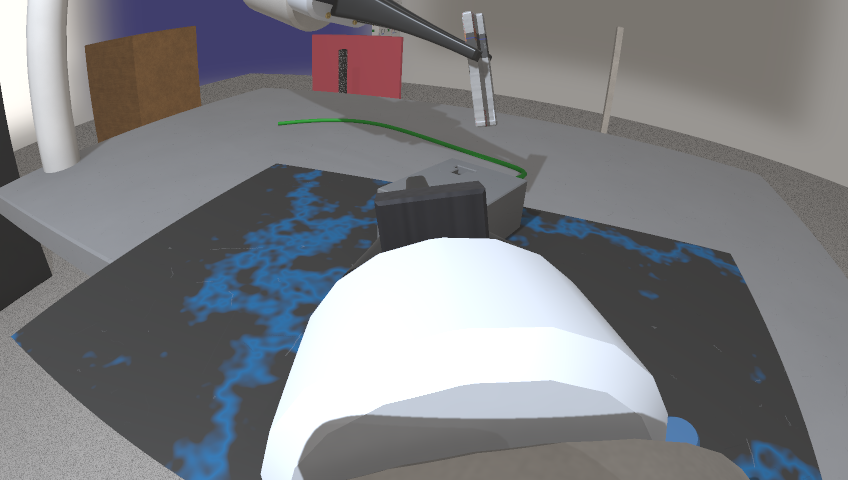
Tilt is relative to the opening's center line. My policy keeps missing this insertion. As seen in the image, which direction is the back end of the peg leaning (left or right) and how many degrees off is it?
Left, 12 degrees
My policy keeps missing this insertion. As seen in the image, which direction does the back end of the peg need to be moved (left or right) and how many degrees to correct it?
Right, 12 degrees
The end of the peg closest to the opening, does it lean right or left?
It leans right.
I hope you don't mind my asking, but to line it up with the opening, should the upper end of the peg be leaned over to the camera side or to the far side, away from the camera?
Camera side
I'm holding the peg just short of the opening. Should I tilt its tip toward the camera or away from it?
Away from the camera.
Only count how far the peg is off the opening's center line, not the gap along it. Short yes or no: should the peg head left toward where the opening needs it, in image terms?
Yes
